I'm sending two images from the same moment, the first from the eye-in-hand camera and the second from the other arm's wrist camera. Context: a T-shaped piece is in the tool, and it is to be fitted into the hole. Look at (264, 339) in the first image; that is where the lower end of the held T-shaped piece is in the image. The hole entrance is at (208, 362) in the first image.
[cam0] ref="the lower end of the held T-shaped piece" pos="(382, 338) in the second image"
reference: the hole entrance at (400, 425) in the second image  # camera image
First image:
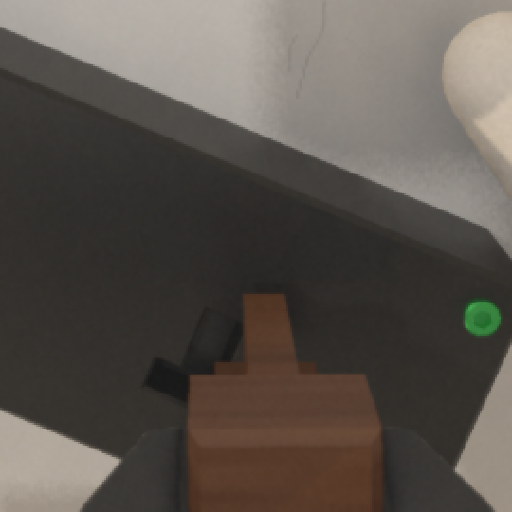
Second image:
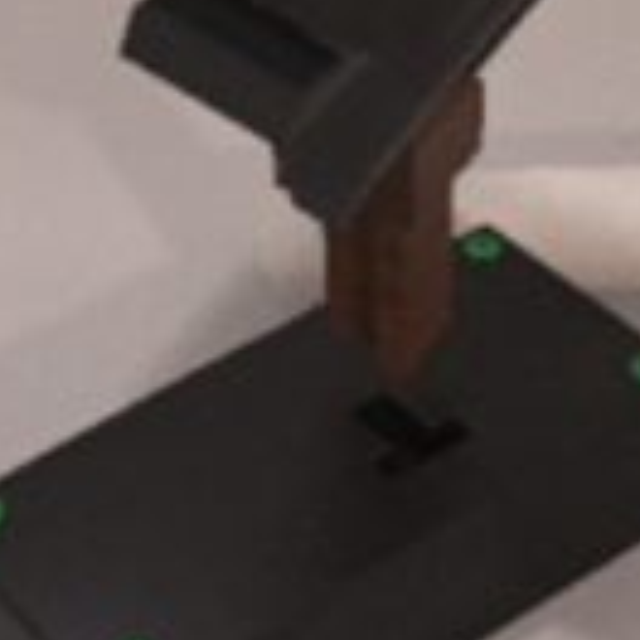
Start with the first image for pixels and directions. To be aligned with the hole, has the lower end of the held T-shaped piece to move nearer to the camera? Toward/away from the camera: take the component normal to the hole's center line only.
No
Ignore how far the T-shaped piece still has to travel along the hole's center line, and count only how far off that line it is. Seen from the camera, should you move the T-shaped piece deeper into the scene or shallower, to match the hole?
Deeper
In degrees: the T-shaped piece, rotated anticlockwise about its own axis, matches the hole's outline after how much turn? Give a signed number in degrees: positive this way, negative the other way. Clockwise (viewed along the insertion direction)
-24
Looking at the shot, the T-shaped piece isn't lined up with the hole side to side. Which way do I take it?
Left
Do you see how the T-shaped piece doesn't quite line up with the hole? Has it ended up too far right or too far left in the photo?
It's ended up too far right.
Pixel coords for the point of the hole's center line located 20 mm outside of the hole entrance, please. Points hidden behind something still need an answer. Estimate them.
(207, 452)
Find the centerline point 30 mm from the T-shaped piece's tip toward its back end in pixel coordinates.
(282, 491)
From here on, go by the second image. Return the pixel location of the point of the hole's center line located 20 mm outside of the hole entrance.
(399, 293)
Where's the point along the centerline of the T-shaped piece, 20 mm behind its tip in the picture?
(380, 202)
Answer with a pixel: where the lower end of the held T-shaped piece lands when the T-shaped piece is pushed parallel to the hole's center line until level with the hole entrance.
(383, 376)
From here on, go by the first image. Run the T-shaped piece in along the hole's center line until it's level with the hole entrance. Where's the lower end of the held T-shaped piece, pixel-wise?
(261, 317)
